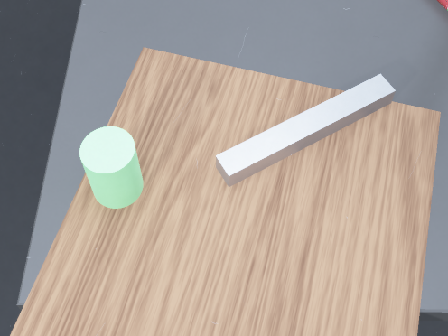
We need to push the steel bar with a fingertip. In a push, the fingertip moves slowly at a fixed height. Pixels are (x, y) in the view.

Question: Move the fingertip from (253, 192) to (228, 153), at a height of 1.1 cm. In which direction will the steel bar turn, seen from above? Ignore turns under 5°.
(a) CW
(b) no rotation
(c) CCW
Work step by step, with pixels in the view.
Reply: In the view, it goes mostly up.
The center of mass is at (307, 128).
The push's line passes left of the center of mass.
Pushing up, left of the center of mass, turns it clockwise.
Answer: a
